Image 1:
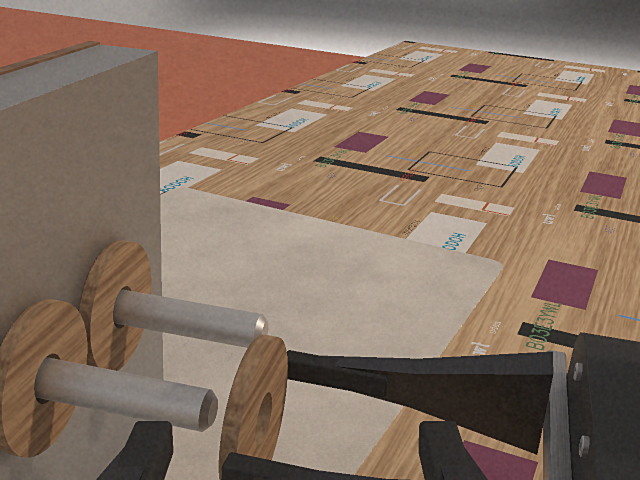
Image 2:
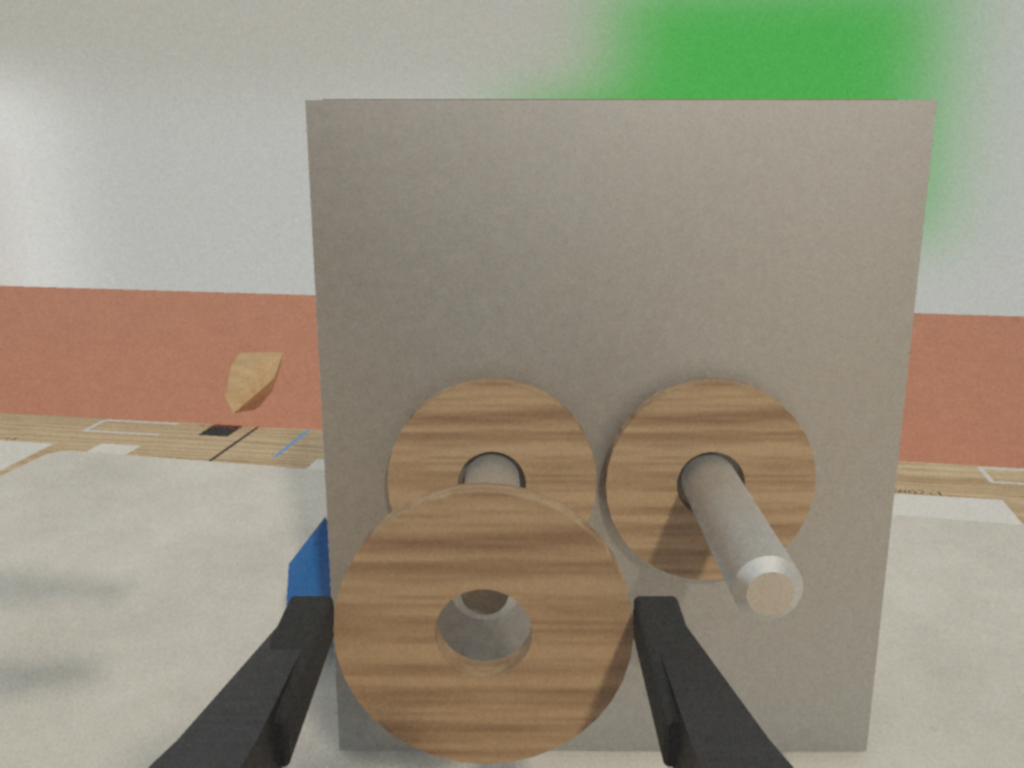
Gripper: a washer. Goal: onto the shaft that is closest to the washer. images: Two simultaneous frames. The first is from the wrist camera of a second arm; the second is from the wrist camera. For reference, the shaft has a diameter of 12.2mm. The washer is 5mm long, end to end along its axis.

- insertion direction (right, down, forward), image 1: [-0.97, -0.15, 0.20]
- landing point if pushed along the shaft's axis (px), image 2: [486, 589]
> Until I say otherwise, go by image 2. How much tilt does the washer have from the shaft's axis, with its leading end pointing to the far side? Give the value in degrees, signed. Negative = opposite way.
0
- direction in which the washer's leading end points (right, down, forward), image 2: [0.01, -0.25, 0.97]
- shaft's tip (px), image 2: [484, 593]
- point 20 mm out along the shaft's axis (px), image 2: [480, 655]
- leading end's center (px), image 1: [247, 415]
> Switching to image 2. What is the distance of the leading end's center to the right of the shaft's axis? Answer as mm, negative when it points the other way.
0.3
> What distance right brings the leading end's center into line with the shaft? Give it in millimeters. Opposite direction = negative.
-0.3
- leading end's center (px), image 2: [484, 618]
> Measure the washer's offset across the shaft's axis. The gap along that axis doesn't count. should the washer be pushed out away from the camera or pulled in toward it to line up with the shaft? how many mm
pushed out away from the camera, 0.8 mm
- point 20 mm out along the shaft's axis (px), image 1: [280, 425]
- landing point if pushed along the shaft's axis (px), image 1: [213, 408]
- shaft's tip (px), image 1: [213, 411]
